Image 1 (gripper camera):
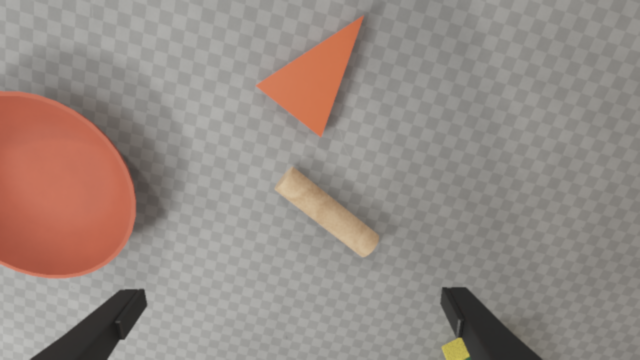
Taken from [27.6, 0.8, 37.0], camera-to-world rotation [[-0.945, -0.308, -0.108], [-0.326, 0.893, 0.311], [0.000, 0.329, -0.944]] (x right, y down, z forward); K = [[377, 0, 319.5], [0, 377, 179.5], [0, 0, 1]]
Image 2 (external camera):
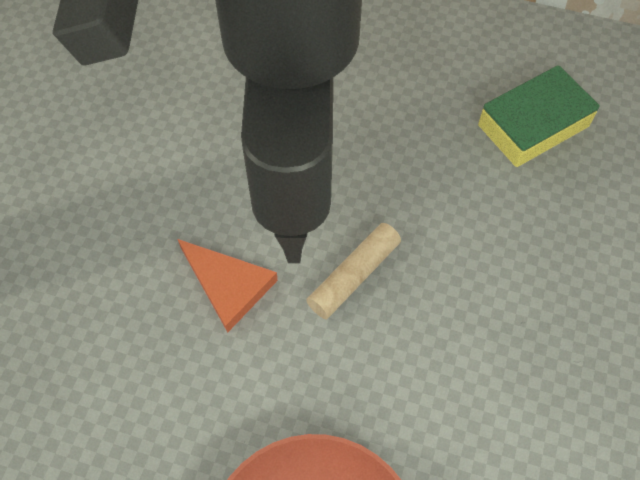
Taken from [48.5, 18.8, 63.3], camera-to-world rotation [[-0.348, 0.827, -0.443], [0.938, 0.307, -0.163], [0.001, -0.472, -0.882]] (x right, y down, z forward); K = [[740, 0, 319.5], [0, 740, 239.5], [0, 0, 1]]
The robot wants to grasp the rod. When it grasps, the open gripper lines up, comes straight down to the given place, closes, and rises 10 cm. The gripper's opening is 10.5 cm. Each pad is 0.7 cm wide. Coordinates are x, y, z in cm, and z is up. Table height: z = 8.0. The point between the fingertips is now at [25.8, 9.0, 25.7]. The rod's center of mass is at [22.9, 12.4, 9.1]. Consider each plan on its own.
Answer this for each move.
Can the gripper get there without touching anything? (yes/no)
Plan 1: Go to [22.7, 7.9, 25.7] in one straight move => yes
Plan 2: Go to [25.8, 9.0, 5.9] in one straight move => no
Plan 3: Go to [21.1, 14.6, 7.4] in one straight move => no
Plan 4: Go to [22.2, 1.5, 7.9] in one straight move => no
